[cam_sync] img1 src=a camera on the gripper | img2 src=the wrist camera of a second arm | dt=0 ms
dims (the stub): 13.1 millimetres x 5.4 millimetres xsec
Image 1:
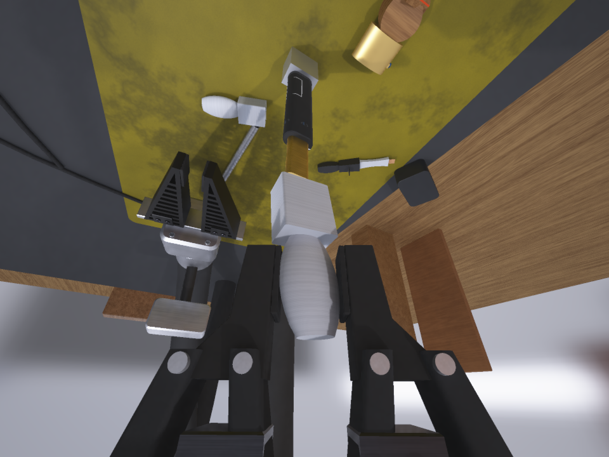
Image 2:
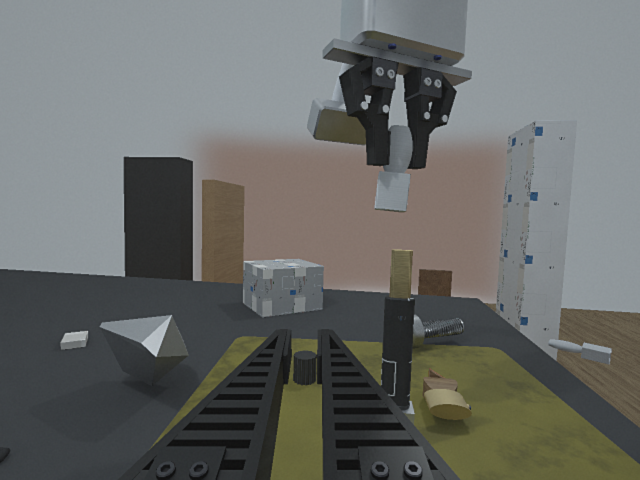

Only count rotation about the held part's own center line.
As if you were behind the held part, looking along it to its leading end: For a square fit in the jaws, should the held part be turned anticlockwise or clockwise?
anticlockwise
